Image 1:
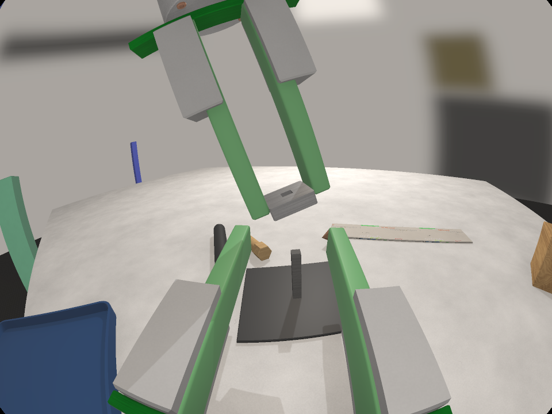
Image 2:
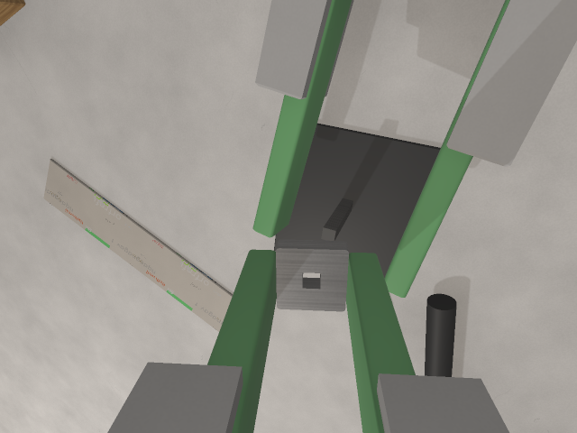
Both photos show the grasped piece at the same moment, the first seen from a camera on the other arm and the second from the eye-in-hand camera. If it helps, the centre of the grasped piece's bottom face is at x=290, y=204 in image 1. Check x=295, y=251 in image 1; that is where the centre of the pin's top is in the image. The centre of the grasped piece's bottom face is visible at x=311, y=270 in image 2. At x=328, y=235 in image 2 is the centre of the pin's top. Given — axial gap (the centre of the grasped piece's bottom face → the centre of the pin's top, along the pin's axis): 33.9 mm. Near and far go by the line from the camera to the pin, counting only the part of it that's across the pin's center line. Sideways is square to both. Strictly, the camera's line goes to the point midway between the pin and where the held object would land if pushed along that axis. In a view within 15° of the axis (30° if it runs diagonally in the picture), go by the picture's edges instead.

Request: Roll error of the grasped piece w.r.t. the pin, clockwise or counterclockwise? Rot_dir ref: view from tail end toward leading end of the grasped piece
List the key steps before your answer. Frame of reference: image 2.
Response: Across its leading end, its midline runs from x=278, y=269 to x=345, y=271
Matched to the pin, that would run from x=278, y=265 to x=345, y=275
So it's rolled about 8° counterclockwise
So: Counterclockwise
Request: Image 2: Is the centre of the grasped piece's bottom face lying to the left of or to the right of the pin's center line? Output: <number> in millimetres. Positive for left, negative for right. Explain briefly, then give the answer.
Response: Leading end at x=311, y=270, pin at x=328, y=235
Gap along the axis ≈ 33.9 mm
Pushed straight on, it lands at x=333, y=233
Its miss has a component of 3.4 px right
Scale that way ≈ 2.09 px/mm
Offset = 3.4 / 2.09 = 1.6 mm
So: -1.6
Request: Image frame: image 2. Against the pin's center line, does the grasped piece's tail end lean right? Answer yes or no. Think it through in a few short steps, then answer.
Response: Leading end at x=311, y=270
10 mm back along its center line: x=311, y=283
If it were straight, that would be at x=303, y=283
The difference has a component of 6.4 px right
At about 2.66 px/mm, that's 6.4 / 2.66 = 2.4 mm
Its tail end leans asin(2.4 / 10) = 14° that way, so its leading end points left
So: Yes
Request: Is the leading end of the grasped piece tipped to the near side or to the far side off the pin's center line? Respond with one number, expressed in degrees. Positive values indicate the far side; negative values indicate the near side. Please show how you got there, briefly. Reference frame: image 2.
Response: Leading end at x=311, y=270
10 mm back along its center line: x=311, y=283
If it were straight, that would be at x=303, y=283
The difference has a component of 3.5 px to the near side
At about 2.08 px/mm, that's 3.5 / 2.08 = 1.7 mm
Its tail end leans asin(1.7 / 10) = 10° that way, so its leading end points to the far side
So: 10
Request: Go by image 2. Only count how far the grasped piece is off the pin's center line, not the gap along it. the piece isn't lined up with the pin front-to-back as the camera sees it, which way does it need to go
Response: back, away from the camera
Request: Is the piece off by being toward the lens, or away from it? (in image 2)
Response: Toward the lens, 1.9 mm.
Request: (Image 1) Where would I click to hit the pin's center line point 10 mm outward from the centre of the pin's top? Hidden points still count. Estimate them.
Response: x=295, y=238
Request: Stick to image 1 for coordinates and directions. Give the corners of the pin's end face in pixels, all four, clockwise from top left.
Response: x=290, y=249, x=299, y=249, x=301, y=253, x=291, y=254
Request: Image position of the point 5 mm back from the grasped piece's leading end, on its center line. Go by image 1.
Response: x=288, y=197
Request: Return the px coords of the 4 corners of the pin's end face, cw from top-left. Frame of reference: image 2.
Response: x=323, y=227, x=336, y=231, x=333, y=242, x=321, y=238
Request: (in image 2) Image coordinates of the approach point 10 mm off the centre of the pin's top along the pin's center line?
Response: x=322, y=244
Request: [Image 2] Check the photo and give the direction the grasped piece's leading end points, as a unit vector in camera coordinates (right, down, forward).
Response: [0.07, -0.37, 0.93]
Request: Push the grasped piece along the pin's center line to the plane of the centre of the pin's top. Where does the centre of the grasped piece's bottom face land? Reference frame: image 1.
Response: x=292, y=252
